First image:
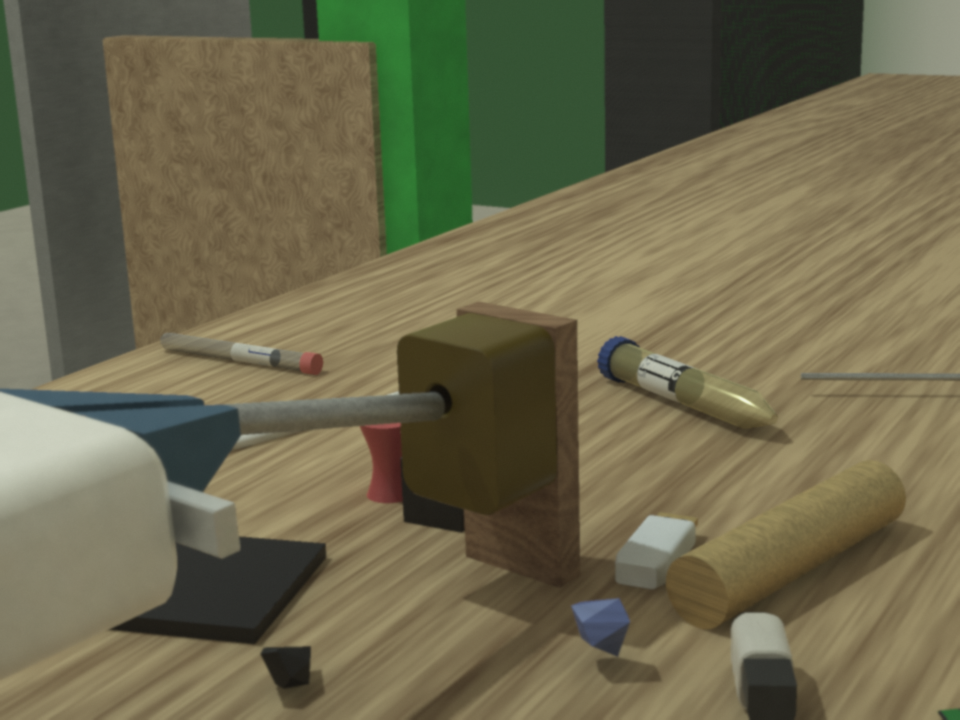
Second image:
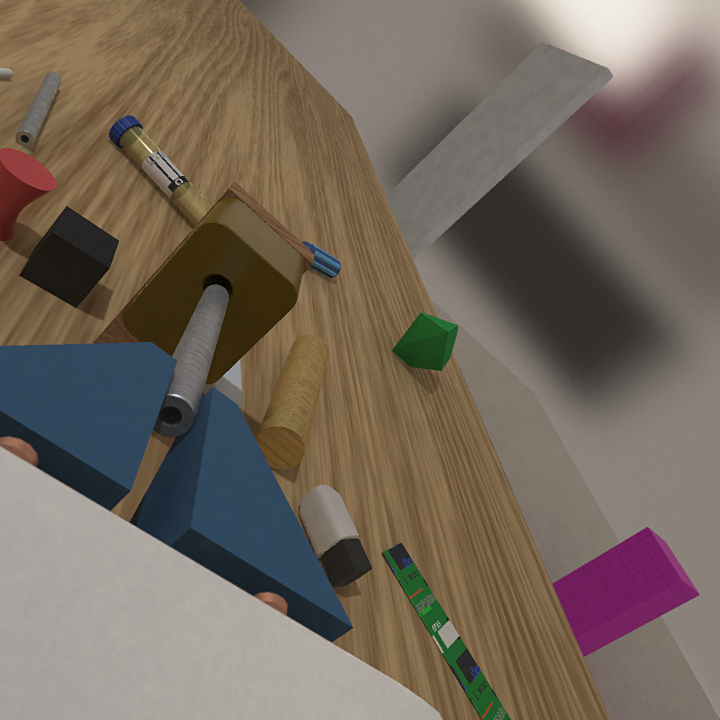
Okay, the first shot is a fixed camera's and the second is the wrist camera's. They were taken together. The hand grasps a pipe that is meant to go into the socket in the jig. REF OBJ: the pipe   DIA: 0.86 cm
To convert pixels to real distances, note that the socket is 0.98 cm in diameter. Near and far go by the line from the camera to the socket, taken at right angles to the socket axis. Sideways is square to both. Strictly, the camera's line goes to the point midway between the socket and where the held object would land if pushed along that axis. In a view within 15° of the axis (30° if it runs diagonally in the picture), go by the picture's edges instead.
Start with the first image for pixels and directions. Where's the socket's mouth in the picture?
(438, 400)
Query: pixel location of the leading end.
(434, 406)
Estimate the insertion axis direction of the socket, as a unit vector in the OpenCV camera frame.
[0.64, -0.25, 0.73]
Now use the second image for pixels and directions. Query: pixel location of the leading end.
(216, 297)
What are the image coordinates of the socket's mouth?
(216, 289)
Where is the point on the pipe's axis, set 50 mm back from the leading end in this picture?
(199, 340)
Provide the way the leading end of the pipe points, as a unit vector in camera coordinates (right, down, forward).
[-0.14, -0.32, 0.94]
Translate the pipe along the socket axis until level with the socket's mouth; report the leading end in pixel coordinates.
(218, 293)
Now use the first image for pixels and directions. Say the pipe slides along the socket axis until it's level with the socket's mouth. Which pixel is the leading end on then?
(441, 403)
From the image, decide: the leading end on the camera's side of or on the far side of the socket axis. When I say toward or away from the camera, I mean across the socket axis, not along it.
camera's side
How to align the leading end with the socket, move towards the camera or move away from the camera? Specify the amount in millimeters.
away, 0.7 mm
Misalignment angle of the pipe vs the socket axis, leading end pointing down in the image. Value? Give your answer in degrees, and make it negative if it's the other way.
12
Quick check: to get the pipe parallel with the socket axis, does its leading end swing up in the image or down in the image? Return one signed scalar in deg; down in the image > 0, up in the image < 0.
-12
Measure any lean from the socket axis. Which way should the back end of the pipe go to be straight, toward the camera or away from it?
Away from the camera, by 4°.
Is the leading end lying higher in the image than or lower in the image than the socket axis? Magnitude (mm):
lower, 1.3 mm
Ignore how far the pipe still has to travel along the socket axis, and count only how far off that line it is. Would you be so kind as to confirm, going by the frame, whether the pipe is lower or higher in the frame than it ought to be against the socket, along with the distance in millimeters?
Lower, 1.3 mm
